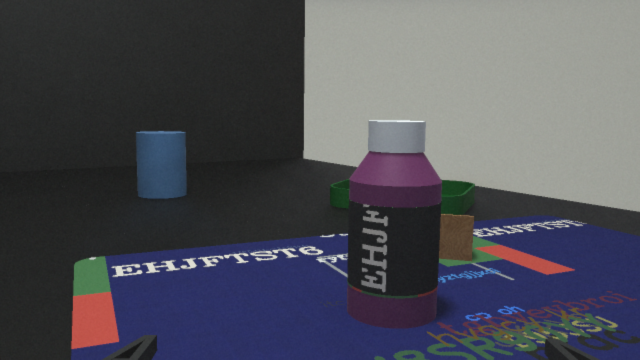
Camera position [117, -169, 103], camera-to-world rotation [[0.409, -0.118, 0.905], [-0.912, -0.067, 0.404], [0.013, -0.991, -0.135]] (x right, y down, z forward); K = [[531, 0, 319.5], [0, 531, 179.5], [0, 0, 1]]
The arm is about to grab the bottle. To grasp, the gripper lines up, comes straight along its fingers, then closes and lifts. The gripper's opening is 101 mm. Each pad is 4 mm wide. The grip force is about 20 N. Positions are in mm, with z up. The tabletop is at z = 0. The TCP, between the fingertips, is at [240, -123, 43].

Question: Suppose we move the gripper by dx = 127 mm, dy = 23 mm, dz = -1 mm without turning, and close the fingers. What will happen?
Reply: It's held firmly, and lifts cleanly.

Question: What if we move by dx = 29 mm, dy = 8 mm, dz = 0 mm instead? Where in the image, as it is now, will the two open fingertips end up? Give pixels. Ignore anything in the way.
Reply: [200, 302] and [520, 305]

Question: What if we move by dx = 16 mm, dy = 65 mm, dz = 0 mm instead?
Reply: [37, 287] and [338, 290]

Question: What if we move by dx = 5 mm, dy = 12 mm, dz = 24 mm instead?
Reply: [131, 242] and [503, 246]

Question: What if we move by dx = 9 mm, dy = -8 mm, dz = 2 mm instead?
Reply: [204, 327] and [579, 331]

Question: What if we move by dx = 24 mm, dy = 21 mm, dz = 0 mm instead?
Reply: [156, 299] and [476, 302]

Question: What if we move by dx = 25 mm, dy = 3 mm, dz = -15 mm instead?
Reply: [206, 356] and [533, 359]
